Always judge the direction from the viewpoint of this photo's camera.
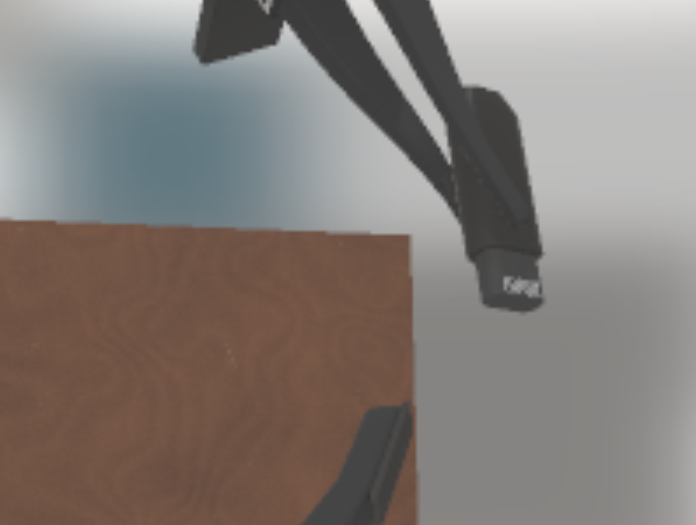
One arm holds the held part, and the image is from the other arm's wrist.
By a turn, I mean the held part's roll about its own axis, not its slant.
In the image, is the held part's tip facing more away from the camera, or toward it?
toward

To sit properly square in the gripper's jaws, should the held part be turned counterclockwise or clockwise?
counterclockwise

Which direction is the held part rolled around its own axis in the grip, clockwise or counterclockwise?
clockwise
